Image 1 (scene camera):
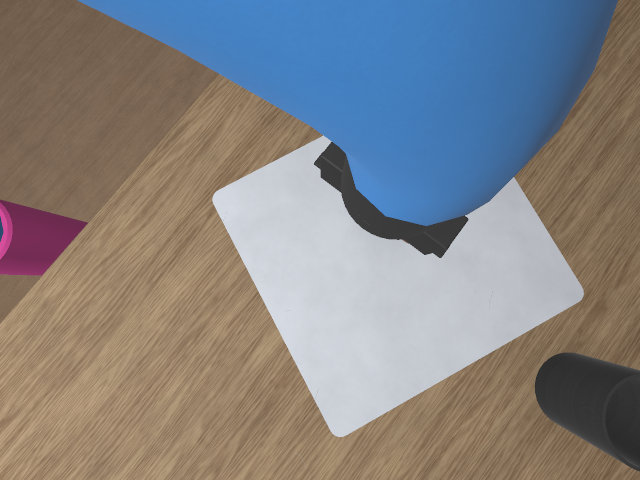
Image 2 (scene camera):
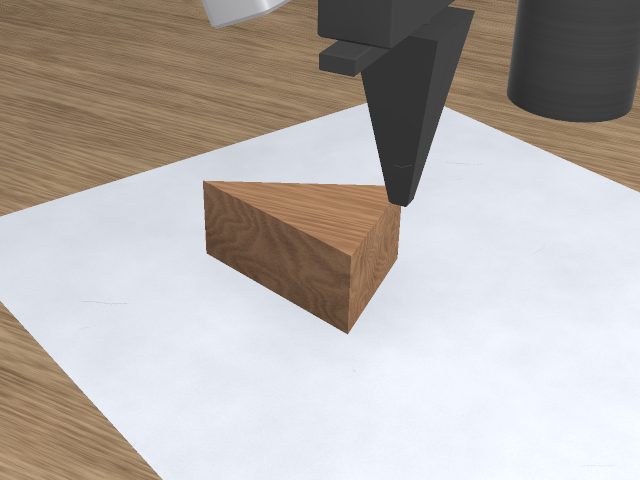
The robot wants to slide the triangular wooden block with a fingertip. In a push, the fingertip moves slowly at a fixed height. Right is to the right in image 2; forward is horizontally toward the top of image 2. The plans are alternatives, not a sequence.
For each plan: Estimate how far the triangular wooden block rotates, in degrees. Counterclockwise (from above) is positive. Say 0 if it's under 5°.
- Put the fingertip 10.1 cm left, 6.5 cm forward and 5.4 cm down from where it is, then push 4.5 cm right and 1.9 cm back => 0
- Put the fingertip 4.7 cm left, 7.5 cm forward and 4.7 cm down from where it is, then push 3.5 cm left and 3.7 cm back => 30
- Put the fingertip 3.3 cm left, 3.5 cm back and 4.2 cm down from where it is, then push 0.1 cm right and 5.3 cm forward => 17
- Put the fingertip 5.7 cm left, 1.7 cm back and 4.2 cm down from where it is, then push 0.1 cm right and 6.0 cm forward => -24
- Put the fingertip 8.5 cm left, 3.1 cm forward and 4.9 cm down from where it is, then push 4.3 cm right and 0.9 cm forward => -21
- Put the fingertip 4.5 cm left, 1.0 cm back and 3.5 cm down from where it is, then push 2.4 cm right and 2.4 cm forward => 20
